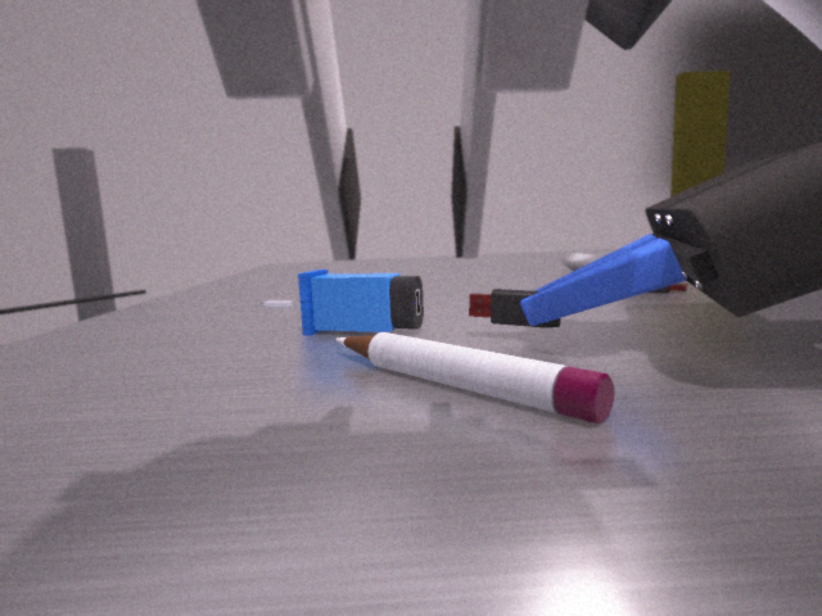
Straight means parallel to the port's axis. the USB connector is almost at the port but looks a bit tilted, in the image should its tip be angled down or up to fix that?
its tip should be angled down.
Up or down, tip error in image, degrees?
Up 3°
